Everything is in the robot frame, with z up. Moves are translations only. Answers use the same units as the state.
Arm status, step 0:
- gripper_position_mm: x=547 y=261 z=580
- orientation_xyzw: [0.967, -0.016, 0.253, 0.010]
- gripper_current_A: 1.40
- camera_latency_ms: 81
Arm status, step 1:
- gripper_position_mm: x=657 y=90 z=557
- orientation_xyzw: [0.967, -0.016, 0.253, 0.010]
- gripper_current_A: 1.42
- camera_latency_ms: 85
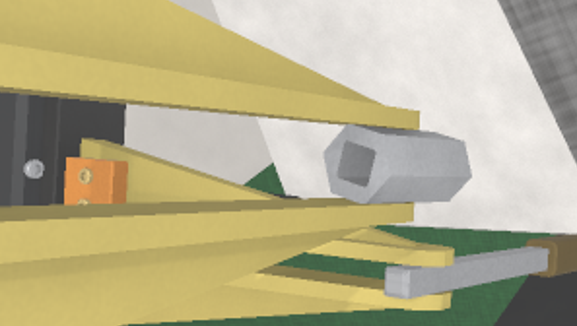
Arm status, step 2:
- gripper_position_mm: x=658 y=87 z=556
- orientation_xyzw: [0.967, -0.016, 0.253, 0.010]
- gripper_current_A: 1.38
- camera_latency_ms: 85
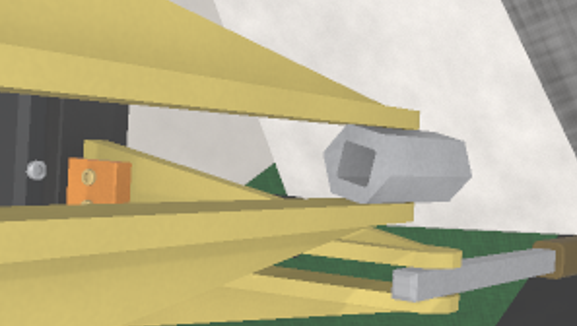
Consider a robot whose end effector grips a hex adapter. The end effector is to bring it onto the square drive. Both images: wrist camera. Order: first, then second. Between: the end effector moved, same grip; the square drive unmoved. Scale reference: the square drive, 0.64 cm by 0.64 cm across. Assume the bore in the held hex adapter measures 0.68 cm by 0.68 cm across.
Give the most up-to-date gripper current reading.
1.38 A

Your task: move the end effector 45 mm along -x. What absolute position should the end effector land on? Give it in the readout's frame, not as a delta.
x=613 y=87 z=556

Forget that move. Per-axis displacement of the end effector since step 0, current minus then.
x=111 y=-174 z=-24
